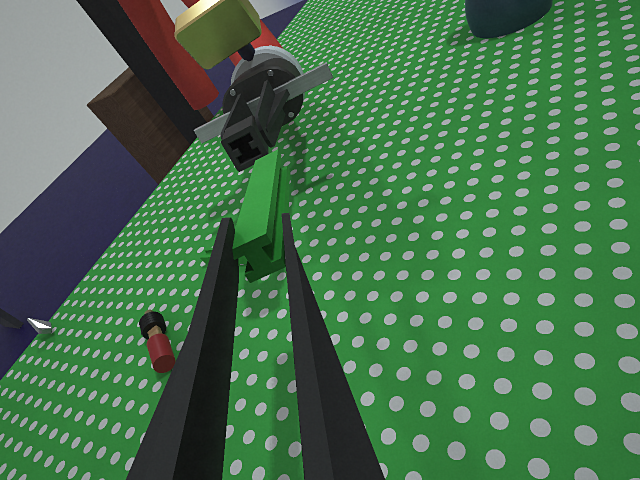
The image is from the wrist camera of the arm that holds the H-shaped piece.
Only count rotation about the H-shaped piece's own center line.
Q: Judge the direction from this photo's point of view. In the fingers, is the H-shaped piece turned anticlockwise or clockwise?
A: anticlockwise
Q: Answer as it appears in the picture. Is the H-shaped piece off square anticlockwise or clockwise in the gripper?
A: anticlockwise
